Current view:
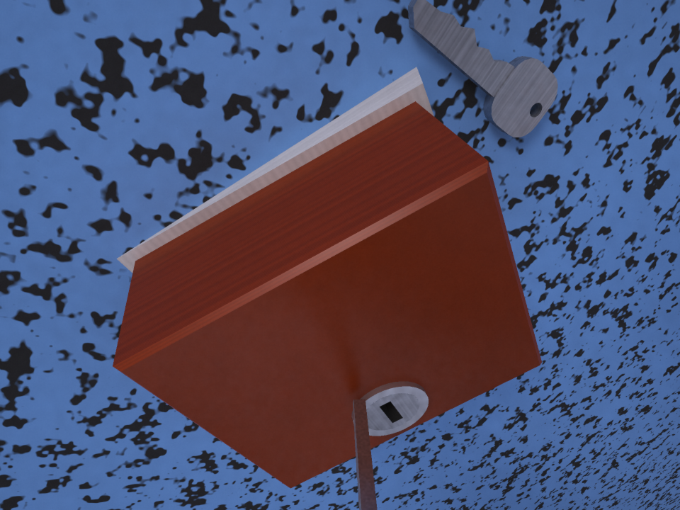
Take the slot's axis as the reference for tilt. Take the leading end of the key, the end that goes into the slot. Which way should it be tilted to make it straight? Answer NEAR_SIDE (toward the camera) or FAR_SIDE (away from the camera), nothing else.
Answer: NEAR_SIDE
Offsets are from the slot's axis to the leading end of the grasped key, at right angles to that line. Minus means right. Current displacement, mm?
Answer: 7.1 mm
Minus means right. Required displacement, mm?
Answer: -7.1 mm
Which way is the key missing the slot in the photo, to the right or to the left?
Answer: It's missing it to the left.
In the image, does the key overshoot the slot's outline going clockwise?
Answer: Yes.
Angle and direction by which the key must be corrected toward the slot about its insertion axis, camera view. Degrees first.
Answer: 27° counterclockwise
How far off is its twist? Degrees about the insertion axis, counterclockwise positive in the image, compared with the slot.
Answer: -27
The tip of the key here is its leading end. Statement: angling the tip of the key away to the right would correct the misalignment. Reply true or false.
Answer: false
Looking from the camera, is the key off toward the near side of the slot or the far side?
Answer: Near side
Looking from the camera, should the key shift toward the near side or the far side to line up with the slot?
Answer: Far side
